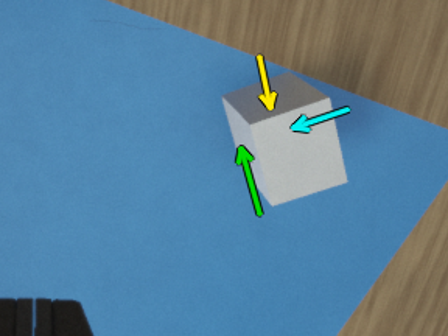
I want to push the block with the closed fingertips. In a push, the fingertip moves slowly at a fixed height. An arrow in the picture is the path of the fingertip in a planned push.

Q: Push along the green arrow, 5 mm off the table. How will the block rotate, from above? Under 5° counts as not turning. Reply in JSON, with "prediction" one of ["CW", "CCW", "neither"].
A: {"prediction": "CW"}
